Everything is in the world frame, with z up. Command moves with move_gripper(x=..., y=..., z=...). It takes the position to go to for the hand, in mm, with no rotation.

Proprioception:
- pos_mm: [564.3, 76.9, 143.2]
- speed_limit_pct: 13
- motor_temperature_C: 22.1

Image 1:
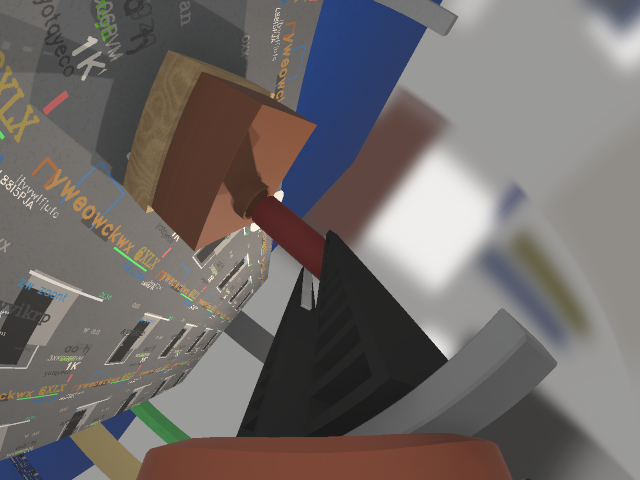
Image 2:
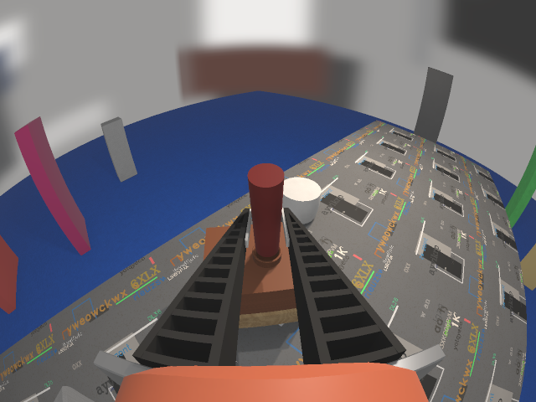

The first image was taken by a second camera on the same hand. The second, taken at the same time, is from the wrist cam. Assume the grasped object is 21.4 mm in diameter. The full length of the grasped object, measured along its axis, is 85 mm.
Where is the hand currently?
[564.3, 76.9, 143.2]

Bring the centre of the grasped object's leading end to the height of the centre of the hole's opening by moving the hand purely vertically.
move_gripper(x=564.3, y=76.9, z=137.6)
